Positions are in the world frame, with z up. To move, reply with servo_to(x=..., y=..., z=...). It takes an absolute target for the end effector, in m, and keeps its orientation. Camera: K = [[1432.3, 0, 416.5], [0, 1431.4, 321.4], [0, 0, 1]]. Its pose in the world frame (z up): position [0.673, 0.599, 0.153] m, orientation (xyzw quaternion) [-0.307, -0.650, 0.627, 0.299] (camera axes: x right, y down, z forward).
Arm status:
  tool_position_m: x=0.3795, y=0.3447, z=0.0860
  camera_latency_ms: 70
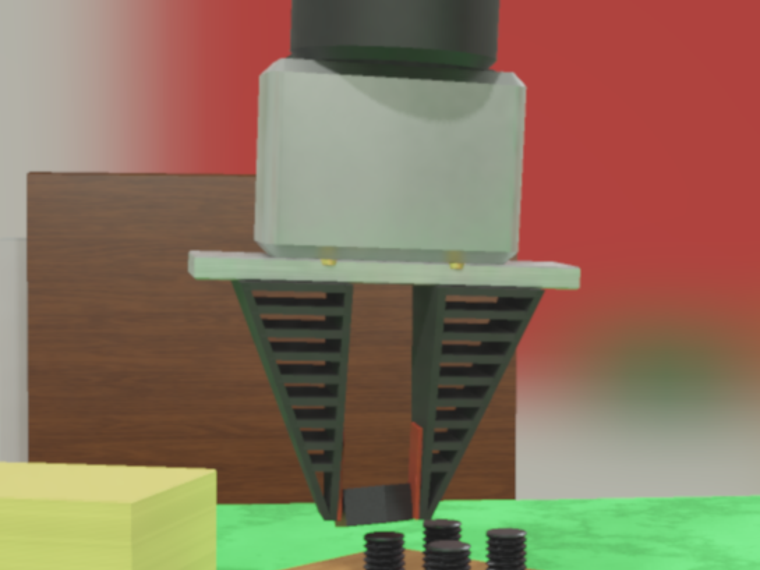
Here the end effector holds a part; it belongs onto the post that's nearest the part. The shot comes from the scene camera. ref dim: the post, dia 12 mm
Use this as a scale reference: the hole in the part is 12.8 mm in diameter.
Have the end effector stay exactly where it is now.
servo_to(x=0.3795, y=0.3447, z=0.0860)
